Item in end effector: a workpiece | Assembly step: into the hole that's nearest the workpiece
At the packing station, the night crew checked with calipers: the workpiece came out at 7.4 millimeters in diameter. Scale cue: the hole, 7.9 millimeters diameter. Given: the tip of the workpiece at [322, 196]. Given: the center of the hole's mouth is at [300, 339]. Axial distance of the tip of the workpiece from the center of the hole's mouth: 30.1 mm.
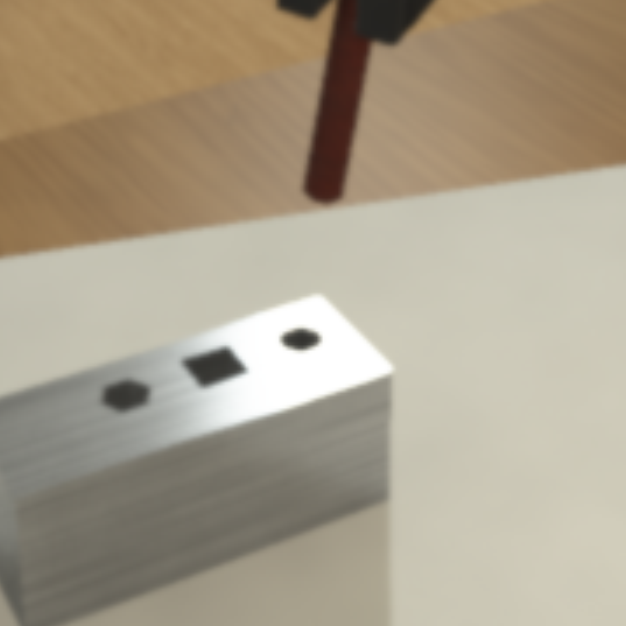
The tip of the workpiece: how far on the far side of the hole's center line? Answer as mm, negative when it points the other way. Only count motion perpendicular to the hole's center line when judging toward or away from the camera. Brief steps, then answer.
Tip at [322, 196], hole at [300, 339]
Gap along the axis ≈ 30.1 mm
Pushed straight in, it lands at [322, 340]
Its miss has a component of 1.8 px towards the camera
Scale that way ≈ 3.13 px/mm
Offset = 1.8 / 3.13 = 0.6 mm
Final answer: -0.6

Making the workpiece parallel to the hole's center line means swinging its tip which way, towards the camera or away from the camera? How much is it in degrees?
3° away

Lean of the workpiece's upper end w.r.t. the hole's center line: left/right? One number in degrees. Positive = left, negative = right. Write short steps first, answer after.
Tip at [322, 196]
30 mm back along its center line: [350, 41]
If it were straight, that would be at [321, 42]
The difference has a component of 29.6 px right
At about 5.8 px/mm, that's 29.6 / 5.8 = 5.1 mm
Its upper end leans asin(5.1 / 30) = 10° that way, so its tip points left
Final answer: -10

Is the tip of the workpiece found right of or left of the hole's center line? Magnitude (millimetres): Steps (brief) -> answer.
Tip at [322, 196], hole at [300, 339]
Gap along the axis ≈ 30.1 mm
Pushed straight in, it lands at [322, 340]
Its miss has a component of 21.9 px right
Scale that way ≈ 5.42 px/mm
Offset = 21.9 / 5.42 = 4.0 mm
Final answer: 4.0 mm right
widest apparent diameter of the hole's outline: 42 px
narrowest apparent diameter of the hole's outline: 24 px
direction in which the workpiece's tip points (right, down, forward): [-0.17, 0.94, 0.29]
